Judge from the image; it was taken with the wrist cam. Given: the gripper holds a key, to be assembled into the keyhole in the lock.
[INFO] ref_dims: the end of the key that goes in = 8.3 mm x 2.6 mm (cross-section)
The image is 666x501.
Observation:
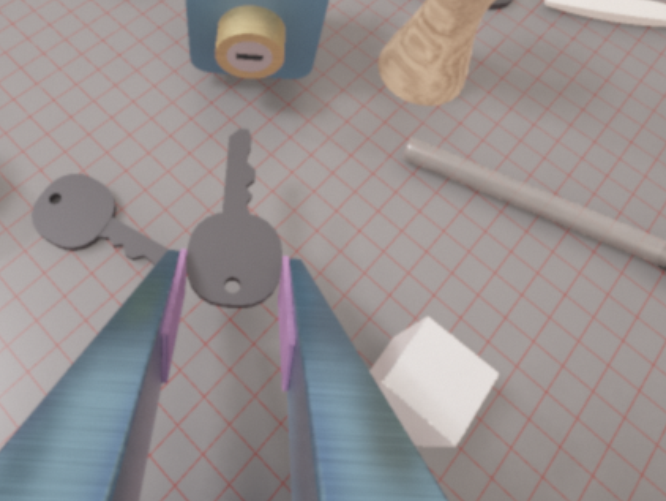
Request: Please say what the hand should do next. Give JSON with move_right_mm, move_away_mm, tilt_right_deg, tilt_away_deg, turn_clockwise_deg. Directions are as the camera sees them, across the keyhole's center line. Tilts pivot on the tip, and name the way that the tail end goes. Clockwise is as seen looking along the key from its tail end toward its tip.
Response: {"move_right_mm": 0.0, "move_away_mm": 0.0, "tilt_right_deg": 0, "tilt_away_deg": 0, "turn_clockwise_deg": 0}
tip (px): [244, 131]
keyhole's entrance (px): [249, 57]
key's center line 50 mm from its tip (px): [230, 306]
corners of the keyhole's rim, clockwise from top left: [236, 53], [263, 55], [262, 61], [235, 59]
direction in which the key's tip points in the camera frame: [0.05, -0.88, 0.46]
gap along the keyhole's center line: 0.027 m
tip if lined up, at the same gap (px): [244, 131]
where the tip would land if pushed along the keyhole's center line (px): [249, 57]
